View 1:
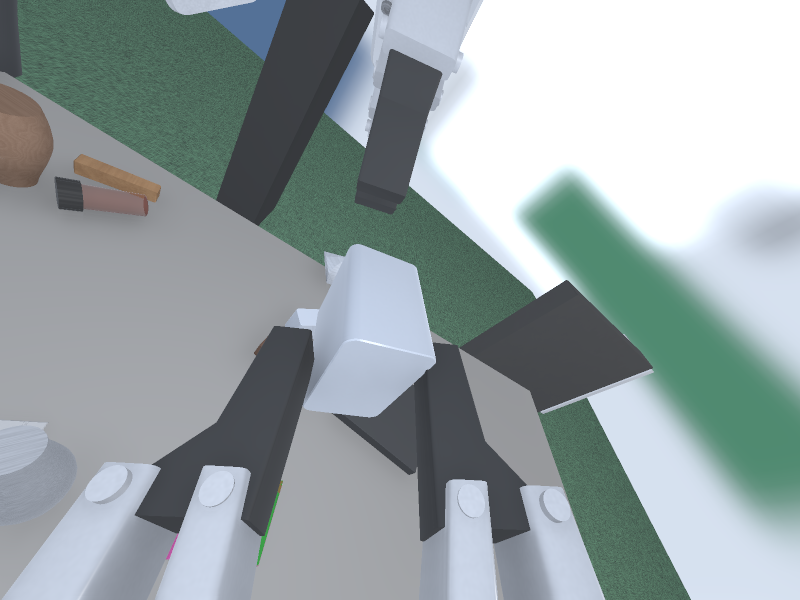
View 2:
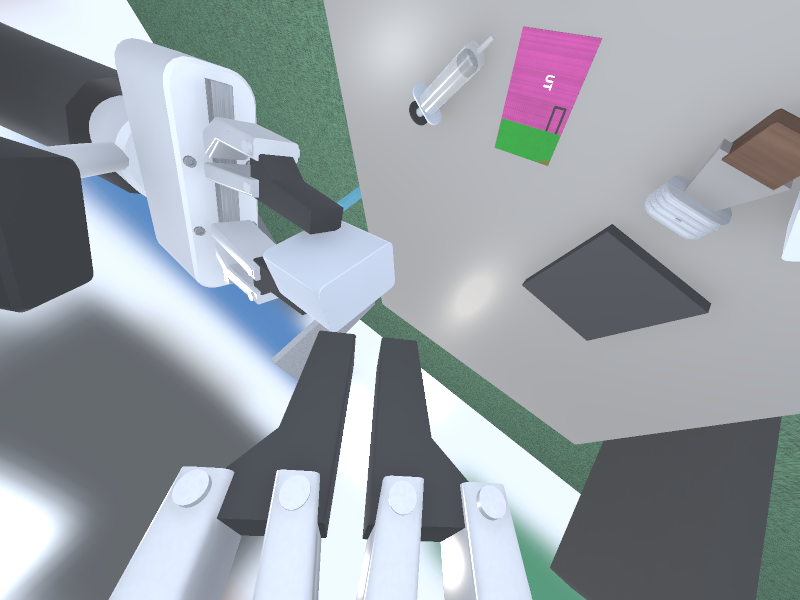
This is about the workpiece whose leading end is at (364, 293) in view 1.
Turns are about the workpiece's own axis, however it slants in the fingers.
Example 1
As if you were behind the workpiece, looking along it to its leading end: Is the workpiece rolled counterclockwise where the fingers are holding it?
No
